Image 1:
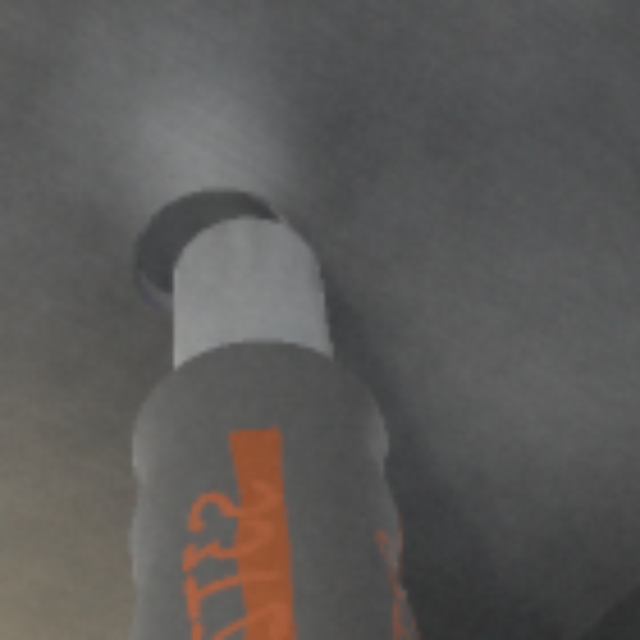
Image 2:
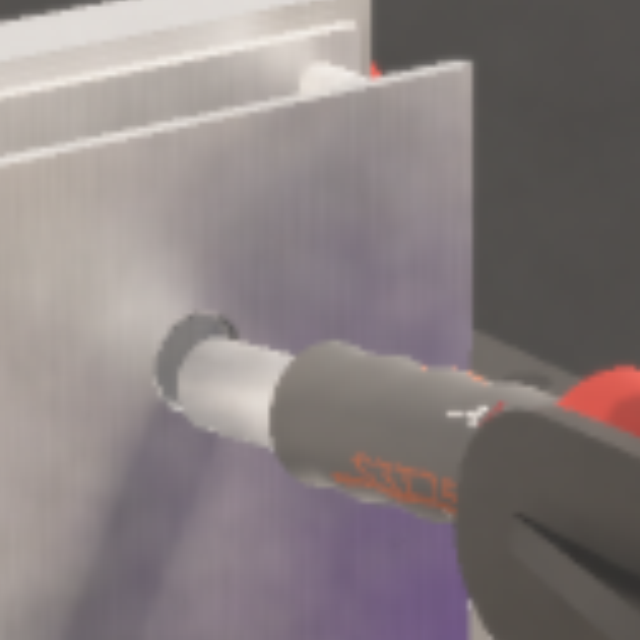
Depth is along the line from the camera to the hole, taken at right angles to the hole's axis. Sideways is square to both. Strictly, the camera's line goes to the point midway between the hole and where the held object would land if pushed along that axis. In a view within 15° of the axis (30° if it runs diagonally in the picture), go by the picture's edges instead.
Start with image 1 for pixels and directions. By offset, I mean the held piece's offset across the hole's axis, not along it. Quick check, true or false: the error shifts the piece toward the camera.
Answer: False
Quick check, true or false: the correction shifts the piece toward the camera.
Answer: True
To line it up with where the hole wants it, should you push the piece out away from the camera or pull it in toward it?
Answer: Pull in
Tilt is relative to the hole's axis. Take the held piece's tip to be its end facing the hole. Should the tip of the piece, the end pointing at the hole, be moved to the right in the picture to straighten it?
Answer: No
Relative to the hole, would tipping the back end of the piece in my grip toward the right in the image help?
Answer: Yes
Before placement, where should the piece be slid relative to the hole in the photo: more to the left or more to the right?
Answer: It should be slid more to the left.
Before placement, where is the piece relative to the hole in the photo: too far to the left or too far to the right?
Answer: It's too far to the right.
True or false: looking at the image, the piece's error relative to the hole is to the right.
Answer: True
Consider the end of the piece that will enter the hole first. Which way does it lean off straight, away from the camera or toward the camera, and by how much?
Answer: Away from the camera, 7°
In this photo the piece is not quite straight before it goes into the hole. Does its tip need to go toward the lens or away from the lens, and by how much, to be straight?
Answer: Toward the lens, 7°
